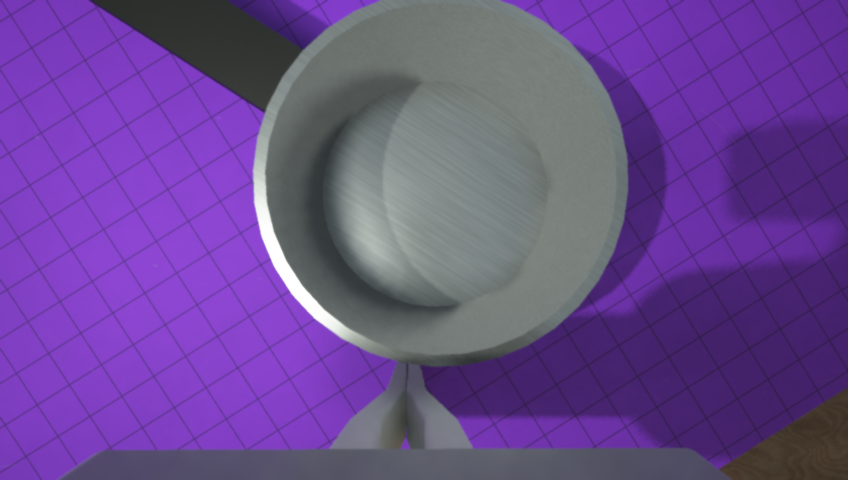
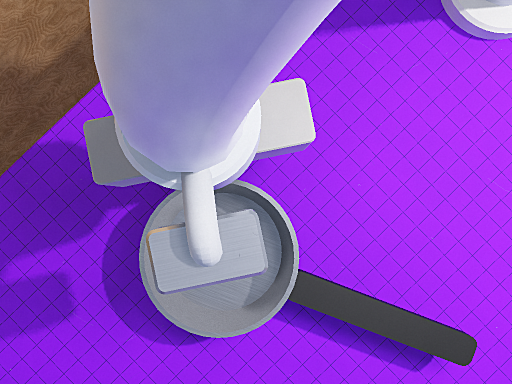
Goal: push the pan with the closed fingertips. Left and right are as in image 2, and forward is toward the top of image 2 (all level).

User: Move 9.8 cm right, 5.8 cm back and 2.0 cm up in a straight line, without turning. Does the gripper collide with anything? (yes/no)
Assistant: yes
